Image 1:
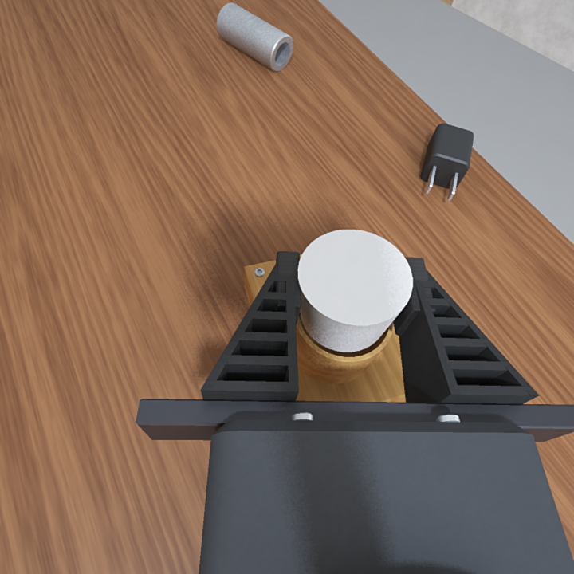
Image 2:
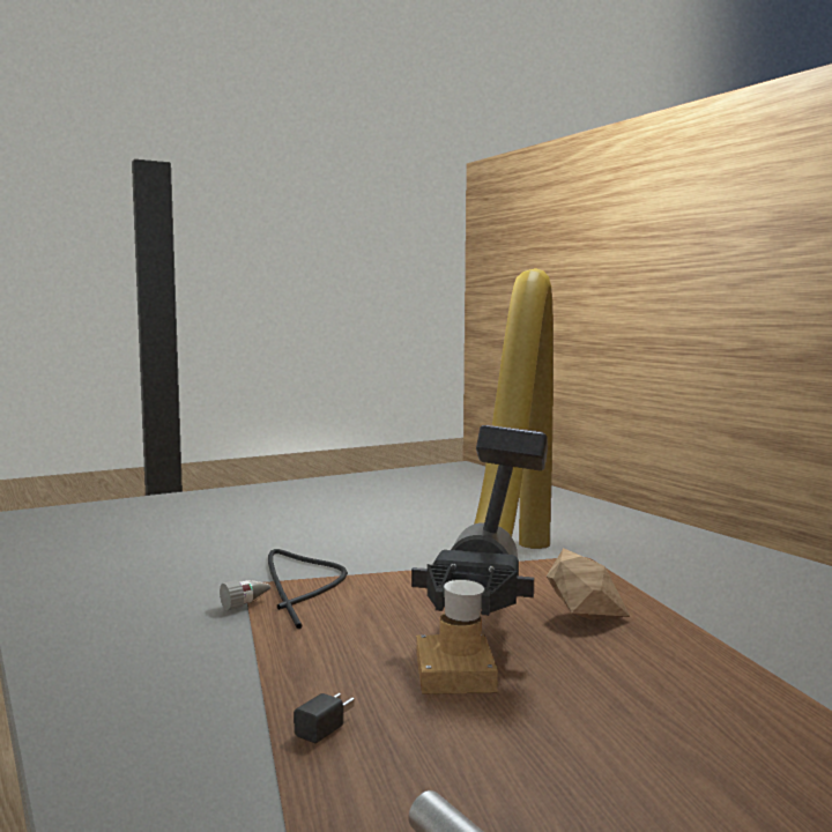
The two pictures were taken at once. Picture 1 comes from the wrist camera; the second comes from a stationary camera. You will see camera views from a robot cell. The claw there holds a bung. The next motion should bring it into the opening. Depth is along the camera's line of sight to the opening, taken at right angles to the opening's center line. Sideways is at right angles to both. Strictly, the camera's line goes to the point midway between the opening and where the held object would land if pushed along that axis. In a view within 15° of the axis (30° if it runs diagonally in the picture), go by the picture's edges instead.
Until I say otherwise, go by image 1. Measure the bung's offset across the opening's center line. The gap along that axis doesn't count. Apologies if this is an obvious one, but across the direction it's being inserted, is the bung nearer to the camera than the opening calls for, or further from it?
nearer
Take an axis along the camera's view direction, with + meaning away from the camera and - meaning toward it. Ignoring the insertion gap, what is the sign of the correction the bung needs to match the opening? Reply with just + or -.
+
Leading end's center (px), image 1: (343, 311)
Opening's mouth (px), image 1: (344, 313)
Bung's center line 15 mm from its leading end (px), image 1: (350, 288)
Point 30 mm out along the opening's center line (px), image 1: (366, 266)
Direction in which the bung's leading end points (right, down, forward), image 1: [-0.04, 0.53, 0.85]
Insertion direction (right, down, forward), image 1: [-0.10, 0.50, 0.86]
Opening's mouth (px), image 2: (460, 618)
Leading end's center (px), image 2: (462, 613)
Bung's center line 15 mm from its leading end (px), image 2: (463, 596)
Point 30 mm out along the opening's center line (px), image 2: (461, 583)
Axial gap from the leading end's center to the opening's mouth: 4 mm
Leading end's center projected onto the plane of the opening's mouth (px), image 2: (462, 617)
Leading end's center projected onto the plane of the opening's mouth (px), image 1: (341, 316)
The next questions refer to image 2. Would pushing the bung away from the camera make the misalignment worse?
Yes
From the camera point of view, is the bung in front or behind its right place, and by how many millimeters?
Behind, 1 mm
